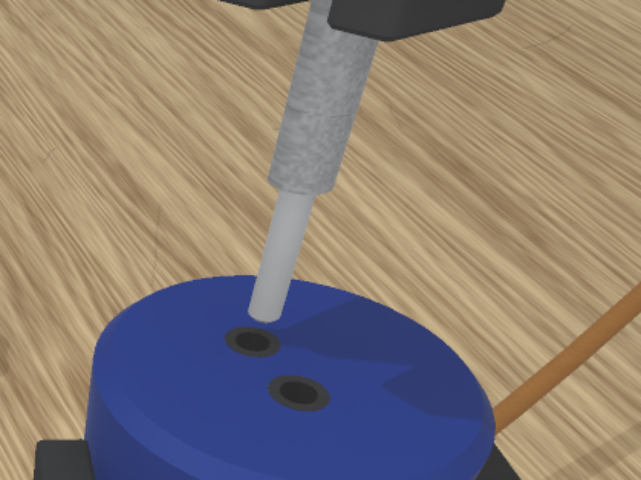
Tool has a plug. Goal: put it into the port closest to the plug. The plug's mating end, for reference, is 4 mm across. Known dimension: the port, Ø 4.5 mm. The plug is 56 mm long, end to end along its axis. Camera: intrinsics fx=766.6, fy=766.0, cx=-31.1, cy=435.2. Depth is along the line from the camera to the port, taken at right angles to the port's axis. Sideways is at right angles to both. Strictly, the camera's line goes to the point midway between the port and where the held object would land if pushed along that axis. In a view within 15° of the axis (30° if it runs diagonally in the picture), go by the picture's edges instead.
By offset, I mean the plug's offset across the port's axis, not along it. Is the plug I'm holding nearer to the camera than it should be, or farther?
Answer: It's farther than it should be.

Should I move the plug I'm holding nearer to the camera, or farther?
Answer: I should move it nearer.

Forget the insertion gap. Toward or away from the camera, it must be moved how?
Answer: Toward the camera
